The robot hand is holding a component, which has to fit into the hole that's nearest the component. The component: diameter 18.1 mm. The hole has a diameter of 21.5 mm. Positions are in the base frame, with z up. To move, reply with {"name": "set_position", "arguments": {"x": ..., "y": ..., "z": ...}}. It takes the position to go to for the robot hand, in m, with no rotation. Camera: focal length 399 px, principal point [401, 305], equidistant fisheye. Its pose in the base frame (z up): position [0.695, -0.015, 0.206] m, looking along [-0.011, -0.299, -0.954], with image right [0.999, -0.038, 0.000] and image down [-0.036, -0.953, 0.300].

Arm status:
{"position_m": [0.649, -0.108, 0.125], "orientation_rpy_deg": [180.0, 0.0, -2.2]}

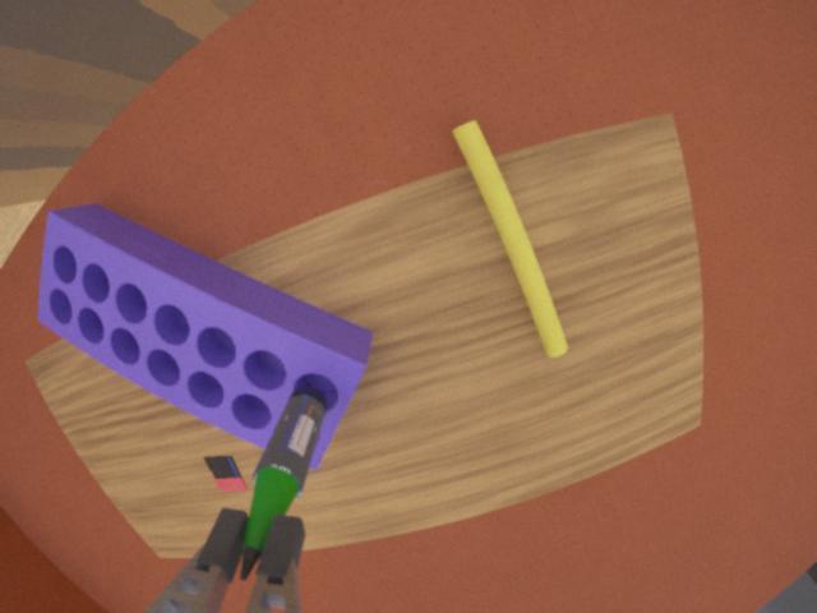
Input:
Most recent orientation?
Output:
[180.0, 0.0, -2.2]
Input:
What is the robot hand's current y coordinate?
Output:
-0.108 m
